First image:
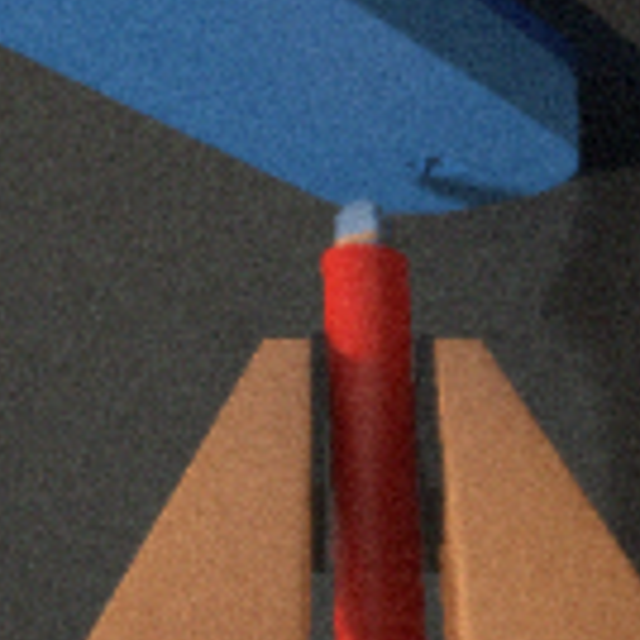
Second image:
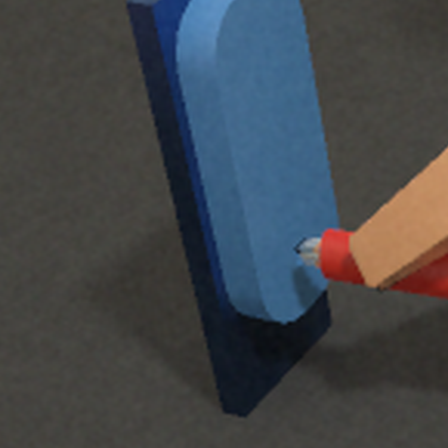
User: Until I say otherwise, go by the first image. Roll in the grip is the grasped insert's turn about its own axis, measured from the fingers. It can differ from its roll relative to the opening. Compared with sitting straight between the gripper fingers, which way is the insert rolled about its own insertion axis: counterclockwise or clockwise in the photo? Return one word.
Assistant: counterclockwise

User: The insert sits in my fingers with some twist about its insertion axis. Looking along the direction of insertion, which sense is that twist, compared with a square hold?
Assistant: Counterclockwise

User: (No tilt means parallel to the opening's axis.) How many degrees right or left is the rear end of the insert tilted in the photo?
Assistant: 2.9° right.

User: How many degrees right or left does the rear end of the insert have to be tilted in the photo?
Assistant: 2.9° left.

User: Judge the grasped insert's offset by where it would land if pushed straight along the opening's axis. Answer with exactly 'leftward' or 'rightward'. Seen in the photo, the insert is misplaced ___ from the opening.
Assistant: leftward

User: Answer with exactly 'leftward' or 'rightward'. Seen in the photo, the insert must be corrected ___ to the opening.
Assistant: rightward

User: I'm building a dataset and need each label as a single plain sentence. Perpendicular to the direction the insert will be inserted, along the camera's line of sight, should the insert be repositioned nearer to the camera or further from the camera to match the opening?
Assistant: It should be repositioned further from the camera.

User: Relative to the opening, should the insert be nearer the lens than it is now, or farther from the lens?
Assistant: Farther

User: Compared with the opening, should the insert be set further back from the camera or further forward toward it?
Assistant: Further back

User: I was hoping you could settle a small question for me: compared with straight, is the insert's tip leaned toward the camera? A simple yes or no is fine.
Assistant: No

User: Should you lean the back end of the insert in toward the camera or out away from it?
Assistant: away
